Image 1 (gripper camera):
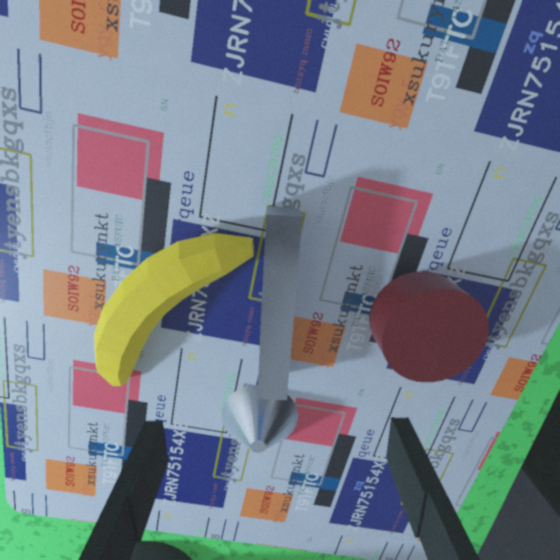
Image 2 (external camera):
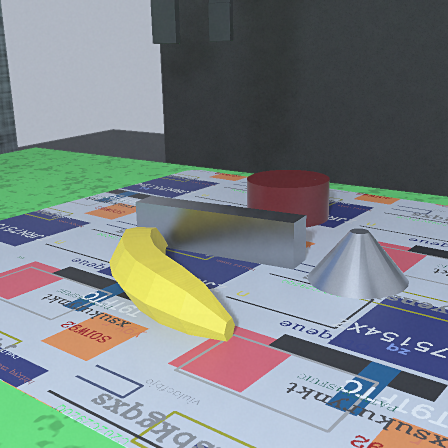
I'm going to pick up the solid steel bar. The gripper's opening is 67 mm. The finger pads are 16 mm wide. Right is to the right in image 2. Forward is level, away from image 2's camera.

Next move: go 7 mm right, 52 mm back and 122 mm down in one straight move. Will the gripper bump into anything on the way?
Yes.
